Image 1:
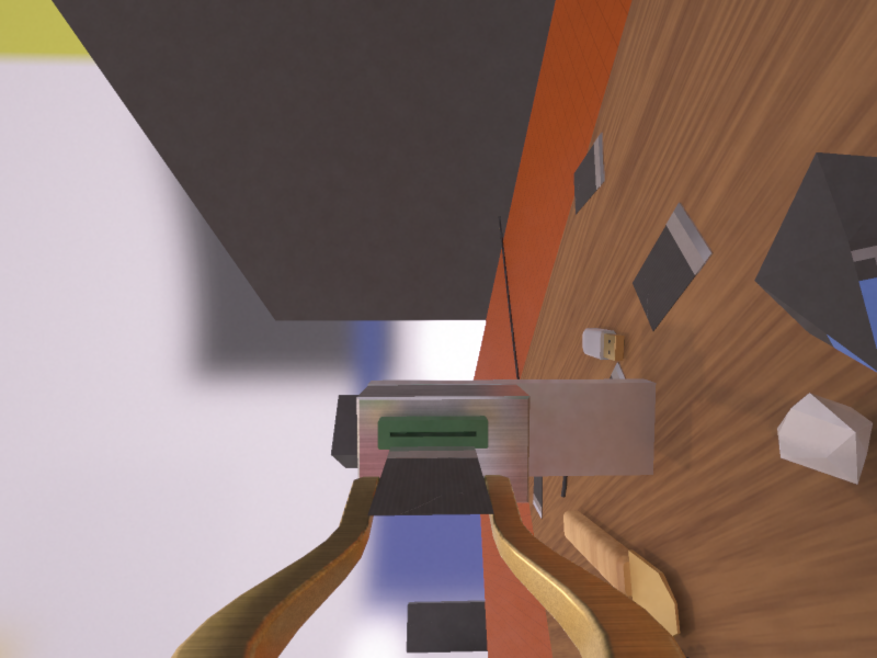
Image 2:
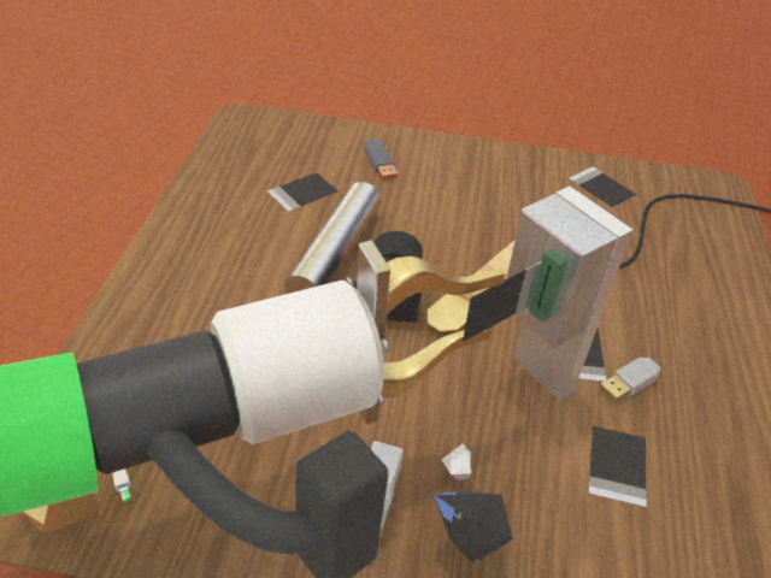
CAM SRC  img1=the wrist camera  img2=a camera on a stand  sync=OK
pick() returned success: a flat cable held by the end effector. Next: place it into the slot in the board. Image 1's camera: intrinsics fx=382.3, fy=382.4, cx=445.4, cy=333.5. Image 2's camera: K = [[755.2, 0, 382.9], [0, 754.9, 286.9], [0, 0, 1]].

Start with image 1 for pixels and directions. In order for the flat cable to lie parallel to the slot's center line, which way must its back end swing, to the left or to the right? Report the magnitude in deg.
0 degrees
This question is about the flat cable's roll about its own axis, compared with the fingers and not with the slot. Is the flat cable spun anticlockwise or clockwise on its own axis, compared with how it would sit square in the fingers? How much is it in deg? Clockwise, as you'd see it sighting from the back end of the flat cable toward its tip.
0 degrees
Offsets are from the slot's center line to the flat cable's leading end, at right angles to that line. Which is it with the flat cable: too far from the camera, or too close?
Too far from the camera, 4 mm.
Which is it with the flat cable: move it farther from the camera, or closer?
Move it closer to the camera, 4 mm.
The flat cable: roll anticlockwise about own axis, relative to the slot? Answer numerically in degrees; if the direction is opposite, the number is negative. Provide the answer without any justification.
0
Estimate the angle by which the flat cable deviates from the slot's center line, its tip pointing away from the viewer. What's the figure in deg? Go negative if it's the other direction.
0
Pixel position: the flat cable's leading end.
(432, 447)
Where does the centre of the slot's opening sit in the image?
(433, 434)
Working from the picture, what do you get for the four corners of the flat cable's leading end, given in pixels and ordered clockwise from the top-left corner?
(392, 446), (472, 446), (472, 448), (392, 448)
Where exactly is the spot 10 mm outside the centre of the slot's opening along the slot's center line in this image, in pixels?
(433, 444)
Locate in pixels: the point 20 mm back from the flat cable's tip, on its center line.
(432, 472)
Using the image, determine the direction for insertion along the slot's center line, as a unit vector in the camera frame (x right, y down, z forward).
[-0.03, -0.05, 1.00]
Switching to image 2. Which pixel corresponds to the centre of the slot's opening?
(543, 289)
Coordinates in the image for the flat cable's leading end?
(535, 284)
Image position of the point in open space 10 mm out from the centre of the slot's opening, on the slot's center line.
(527, 297)
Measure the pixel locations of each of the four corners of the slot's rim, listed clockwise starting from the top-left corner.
(548, 264), (550, 266), (538, 311), (535, 310)
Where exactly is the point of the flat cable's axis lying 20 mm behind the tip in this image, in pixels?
(504, 300)
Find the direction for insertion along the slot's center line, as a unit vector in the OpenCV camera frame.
[0.80, -0.38, 0.46]
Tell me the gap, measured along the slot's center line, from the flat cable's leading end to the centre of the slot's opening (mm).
1 mm
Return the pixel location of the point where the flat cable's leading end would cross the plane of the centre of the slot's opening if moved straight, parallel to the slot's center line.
(536, 283)
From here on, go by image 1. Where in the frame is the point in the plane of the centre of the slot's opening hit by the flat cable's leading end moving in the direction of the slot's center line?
(432, 446)
